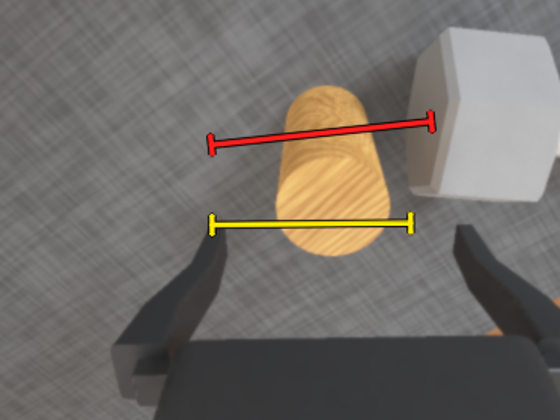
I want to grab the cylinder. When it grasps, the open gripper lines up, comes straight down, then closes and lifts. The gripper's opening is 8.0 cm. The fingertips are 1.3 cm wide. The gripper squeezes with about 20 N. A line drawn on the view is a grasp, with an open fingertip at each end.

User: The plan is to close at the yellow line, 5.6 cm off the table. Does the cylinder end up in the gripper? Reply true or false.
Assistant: false
